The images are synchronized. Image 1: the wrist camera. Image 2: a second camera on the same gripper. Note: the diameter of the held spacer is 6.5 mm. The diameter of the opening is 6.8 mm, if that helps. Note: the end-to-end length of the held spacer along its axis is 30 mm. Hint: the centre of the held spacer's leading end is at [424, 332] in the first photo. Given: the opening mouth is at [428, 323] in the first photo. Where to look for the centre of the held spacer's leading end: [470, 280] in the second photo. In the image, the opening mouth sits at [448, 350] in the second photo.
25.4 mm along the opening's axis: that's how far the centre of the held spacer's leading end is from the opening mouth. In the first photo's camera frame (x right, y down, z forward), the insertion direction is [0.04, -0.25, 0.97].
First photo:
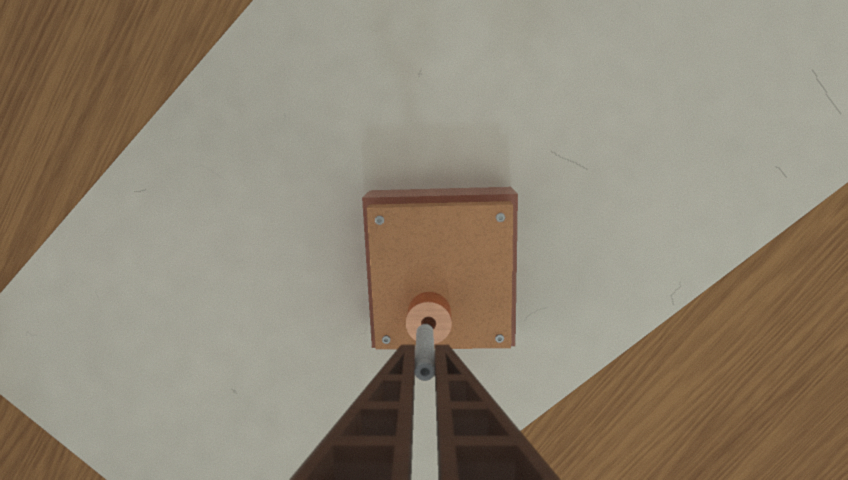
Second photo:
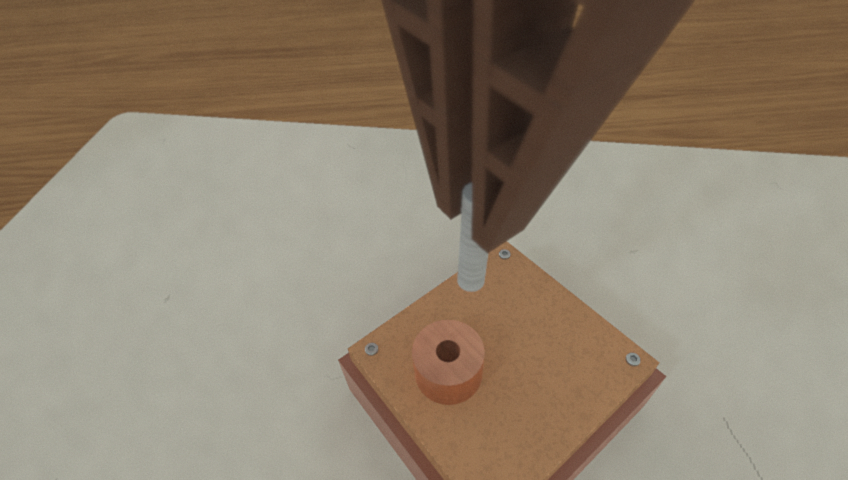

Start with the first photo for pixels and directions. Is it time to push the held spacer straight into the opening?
Not yet. Tilt the held spacer's back end 2 deg left, pivoting on its tip. Shift the held spacer 1.2 mm right and 7.8 mm to the far side. Then guide it straight in.
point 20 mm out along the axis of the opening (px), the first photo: [426, 344]
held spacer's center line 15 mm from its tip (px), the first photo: [424, 350]
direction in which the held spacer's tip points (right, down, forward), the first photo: [0.00, -0.24, 0.97]
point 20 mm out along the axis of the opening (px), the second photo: [447, 311]
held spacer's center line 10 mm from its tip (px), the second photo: [473, 255]
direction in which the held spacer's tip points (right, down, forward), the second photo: [0.02, 0.63, 0.78]
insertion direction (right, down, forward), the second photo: [0.05, 0.65, 0.76]
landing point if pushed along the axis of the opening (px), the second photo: [468, 333]
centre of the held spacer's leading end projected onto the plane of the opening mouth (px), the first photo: [427, 306]

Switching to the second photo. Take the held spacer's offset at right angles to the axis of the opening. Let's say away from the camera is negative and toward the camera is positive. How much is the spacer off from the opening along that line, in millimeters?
-5.5 mm

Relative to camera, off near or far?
Far
